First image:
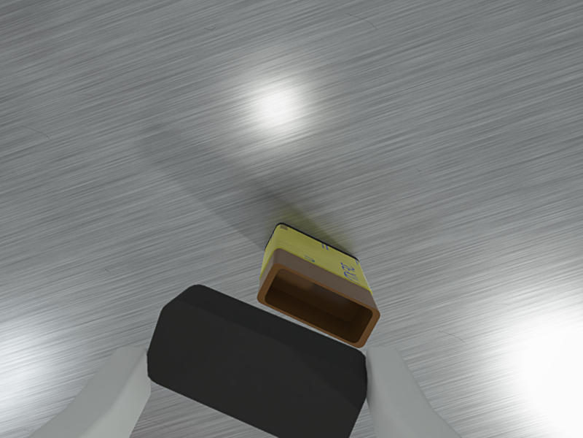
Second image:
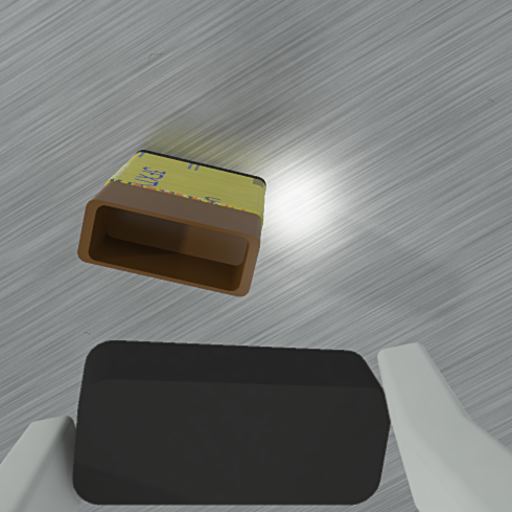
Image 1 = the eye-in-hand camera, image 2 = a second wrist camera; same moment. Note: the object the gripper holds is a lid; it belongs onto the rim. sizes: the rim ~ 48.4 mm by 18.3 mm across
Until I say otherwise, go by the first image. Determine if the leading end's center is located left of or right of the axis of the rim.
left
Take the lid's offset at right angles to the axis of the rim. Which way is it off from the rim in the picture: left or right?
Left
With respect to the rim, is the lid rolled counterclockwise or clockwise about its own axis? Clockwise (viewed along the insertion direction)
counterclockwise
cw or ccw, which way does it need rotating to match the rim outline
cw
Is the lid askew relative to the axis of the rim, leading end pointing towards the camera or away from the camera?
away
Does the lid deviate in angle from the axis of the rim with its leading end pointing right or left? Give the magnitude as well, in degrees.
right, 9 degrees
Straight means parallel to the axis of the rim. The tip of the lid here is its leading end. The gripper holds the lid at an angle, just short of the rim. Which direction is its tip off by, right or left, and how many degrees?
Right, 9 degrees
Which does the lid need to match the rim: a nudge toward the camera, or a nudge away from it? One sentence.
It needs a nudge away from the camera.
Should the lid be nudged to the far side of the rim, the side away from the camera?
Yes
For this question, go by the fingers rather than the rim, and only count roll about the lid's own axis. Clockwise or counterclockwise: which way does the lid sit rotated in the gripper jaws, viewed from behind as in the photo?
Clockwise
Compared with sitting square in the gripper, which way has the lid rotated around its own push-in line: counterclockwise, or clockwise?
It has rotated clockwise, by 20 degrees.
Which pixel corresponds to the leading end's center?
(265, 354)
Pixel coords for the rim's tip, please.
(318, 306)
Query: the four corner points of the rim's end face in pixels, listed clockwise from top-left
(274, 261), (382, 312), (361, 350), (254, 300)
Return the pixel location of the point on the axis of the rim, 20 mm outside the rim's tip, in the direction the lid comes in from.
(321, 326)
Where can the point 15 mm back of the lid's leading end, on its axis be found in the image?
(251, 378)
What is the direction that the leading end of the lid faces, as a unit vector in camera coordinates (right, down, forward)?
[0.17, -0.14, 0.98]
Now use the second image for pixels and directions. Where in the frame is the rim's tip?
(168, 248)
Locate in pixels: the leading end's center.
(227, 400)
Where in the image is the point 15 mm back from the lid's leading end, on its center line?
(237, 445)
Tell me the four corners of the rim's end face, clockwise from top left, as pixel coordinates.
(87, 197), (262, 237), (247, 298), (75, 260)
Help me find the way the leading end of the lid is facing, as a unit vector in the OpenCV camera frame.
[-0.18, -0.24, 0.95]
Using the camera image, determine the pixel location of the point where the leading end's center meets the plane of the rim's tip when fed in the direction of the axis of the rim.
(242, 278)
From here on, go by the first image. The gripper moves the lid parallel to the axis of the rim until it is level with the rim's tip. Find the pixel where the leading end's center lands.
(274, 275)
